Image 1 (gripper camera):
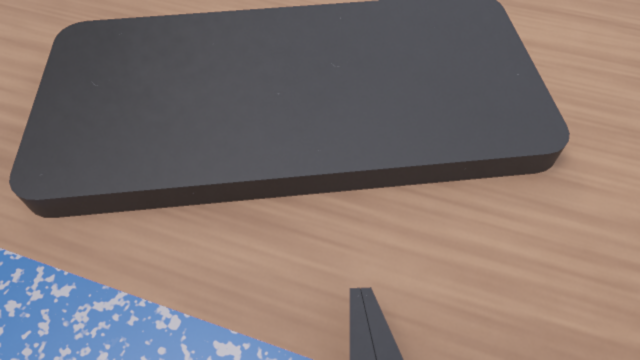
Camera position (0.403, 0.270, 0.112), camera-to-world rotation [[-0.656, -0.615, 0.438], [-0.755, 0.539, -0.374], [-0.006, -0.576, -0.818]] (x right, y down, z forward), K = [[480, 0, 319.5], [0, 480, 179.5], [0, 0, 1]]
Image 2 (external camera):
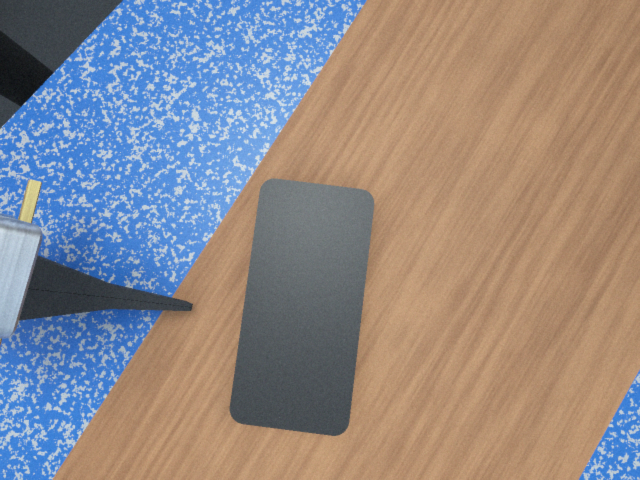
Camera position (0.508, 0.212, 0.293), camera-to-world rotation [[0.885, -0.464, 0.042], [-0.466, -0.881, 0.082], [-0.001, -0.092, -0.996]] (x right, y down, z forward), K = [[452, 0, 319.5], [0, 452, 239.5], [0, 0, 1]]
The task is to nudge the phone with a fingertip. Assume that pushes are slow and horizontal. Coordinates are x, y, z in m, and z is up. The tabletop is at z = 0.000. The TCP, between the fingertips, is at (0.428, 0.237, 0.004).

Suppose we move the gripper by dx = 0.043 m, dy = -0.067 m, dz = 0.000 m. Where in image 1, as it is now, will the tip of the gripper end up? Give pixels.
(418, 75)

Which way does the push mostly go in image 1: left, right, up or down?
up

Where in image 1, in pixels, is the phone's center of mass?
(291, 90)

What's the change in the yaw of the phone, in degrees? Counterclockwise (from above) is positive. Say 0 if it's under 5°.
27

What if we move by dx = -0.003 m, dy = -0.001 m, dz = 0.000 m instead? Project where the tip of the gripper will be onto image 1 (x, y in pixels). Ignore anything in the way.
(372, 314)
